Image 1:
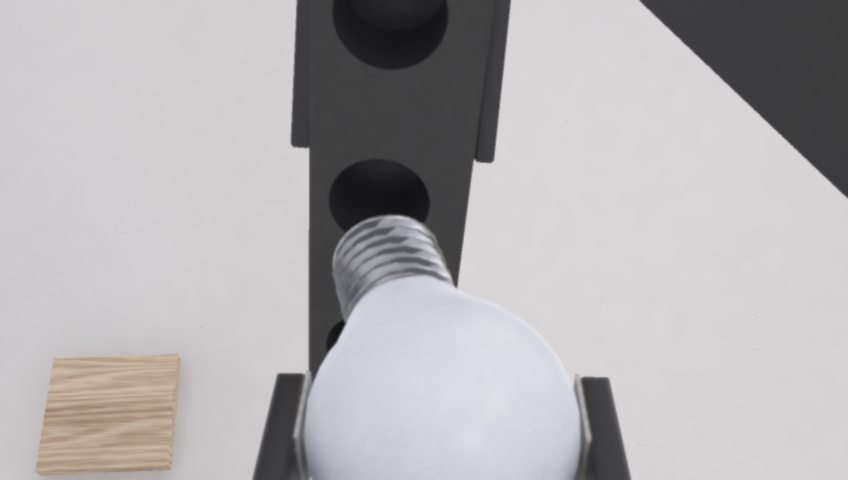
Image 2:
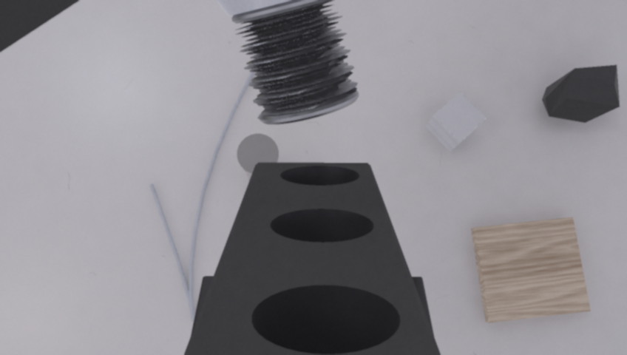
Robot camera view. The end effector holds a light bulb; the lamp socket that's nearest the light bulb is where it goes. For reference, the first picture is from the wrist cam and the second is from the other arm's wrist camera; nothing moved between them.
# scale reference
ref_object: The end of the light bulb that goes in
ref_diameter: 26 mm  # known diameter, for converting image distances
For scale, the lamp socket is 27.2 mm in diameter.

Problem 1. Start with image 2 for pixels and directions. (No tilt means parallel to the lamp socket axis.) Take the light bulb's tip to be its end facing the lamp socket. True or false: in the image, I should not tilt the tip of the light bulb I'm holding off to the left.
False
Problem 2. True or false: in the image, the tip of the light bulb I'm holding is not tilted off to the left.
True
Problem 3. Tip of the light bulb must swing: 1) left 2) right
1
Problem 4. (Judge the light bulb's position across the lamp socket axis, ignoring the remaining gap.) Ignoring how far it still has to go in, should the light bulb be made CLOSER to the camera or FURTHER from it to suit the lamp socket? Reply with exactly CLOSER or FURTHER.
FURTHER
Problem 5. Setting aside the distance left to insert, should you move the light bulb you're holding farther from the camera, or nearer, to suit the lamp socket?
Farther
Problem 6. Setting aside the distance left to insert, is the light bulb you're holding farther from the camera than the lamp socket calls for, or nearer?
Nearer
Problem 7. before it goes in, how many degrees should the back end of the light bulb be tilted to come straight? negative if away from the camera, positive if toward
-2°
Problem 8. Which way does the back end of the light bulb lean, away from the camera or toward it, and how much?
Toward the camera, 2 degrees.
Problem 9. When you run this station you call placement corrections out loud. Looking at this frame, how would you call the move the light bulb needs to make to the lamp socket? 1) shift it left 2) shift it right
2
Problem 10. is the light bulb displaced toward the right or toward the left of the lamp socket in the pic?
toward the left
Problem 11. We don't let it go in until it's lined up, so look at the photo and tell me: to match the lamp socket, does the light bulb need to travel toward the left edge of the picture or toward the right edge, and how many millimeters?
Toward the right edge, 3 mm
